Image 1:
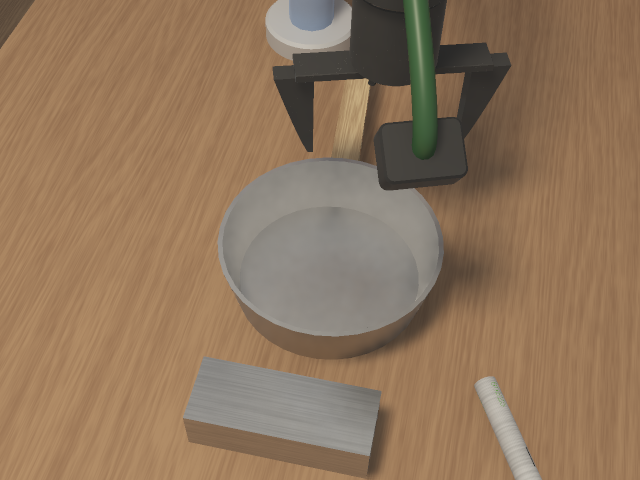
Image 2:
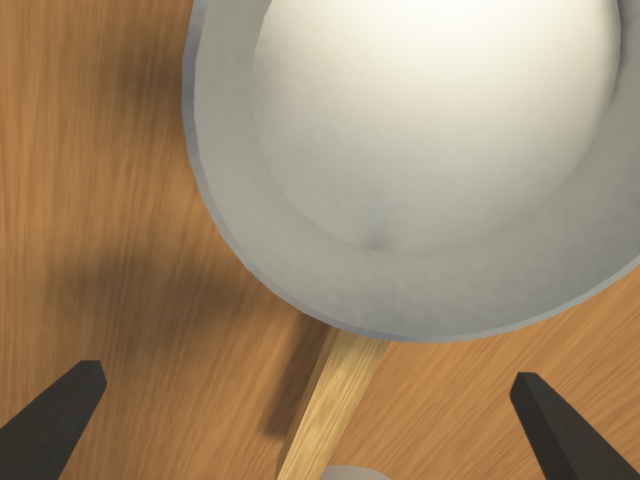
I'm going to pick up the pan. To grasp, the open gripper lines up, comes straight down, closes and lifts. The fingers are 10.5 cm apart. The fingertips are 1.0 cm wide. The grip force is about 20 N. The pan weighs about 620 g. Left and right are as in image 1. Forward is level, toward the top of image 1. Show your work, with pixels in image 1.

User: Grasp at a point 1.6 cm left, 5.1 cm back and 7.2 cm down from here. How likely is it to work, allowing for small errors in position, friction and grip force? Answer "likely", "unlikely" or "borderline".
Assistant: Open fingertips: [289, 264] and [427, 253]
Their height above the table: 2.4 cm
Way in: a finger hits the pan at [434, 227].
Answer: unlikely
